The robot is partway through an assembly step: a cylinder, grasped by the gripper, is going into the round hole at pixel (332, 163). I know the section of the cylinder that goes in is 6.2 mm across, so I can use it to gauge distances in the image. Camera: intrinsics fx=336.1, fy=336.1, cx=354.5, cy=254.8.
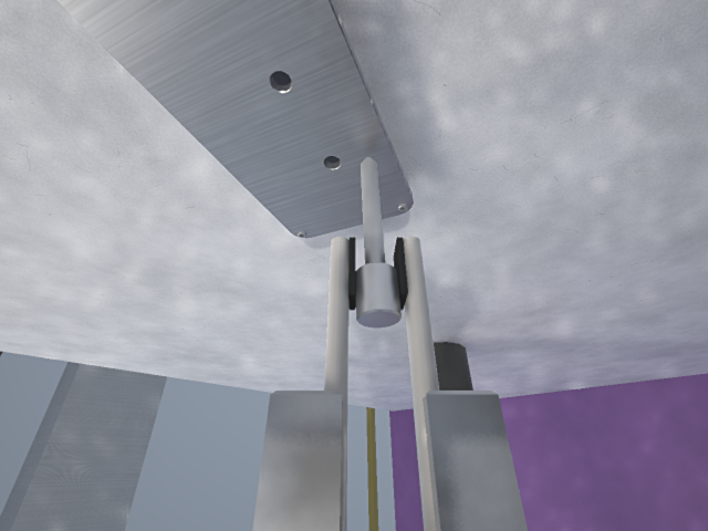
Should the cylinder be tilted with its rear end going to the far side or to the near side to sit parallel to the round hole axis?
Far side
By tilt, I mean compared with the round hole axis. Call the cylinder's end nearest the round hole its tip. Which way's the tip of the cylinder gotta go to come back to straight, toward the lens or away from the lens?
Toward
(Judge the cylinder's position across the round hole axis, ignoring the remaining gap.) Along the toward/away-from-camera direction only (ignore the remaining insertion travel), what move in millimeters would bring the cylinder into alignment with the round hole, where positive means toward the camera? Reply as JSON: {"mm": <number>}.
{"mm": -5}
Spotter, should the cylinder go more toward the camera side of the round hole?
No
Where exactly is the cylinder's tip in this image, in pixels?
[368, 158]
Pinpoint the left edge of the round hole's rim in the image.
[323, 162]
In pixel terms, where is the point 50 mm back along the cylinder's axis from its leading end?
[375, 273]
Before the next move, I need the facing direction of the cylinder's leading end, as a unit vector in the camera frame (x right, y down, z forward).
[-0.02, -0.83, 0.55]
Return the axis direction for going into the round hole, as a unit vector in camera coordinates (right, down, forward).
[-0.01, -0.85, 0.53]
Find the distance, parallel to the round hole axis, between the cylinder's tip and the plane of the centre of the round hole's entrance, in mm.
2 mm
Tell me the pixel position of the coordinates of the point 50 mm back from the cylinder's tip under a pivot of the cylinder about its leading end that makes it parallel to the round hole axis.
[372, 276]
